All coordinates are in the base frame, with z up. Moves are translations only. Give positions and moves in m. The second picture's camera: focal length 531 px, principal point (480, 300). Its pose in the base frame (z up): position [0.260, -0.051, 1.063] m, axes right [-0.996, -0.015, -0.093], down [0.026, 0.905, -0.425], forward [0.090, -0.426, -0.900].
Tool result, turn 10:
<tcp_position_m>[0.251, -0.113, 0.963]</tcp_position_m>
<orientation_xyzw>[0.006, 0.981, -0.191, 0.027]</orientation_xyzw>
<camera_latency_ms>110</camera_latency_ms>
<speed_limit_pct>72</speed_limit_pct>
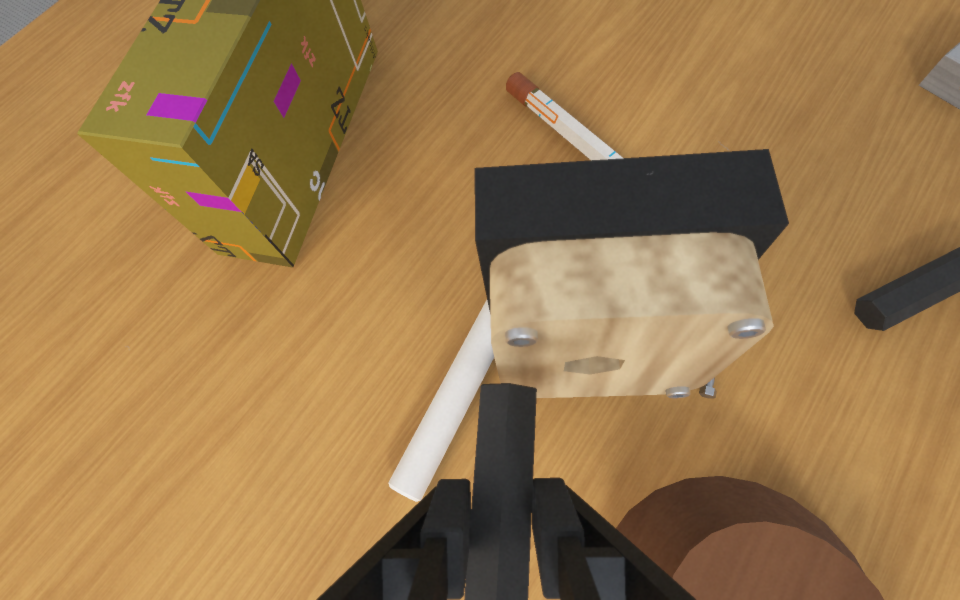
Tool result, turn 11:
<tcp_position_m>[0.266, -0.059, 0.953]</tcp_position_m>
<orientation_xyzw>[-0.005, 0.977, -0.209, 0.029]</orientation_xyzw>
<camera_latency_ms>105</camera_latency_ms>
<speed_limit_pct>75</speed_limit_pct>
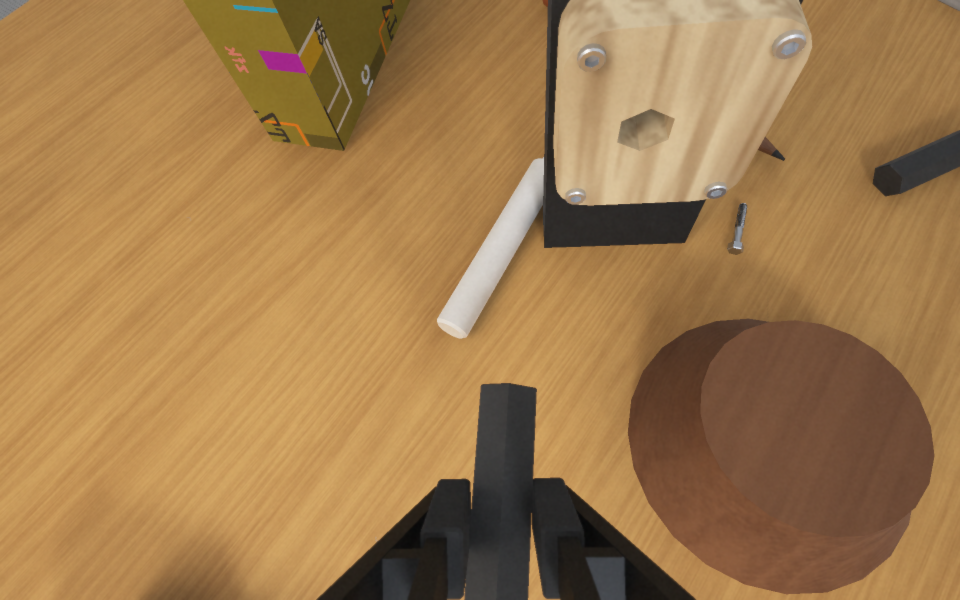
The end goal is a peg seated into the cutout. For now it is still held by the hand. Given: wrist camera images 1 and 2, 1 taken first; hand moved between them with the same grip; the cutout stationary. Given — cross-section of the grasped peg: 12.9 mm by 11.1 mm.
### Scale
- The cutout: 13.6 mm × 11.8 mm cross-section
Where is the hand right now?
[0.266, -0.059, 0.953]
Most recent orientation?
[-0.005, 0.977, -0.209, 0.029]
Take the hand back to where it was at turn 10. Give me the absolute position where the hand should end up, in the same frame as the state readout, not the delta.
[0.251, -0.113, 0.963]
